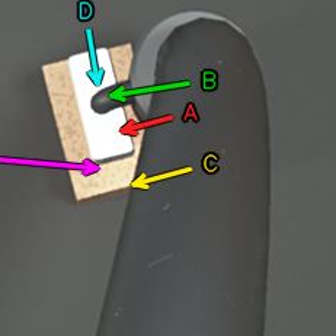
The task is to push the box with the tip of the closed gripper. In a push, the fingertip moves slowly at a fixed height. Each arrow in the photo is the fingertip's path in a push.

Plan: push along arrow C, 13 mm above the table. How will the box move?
It slides, and turns clockwise by about 25° (seen from above).
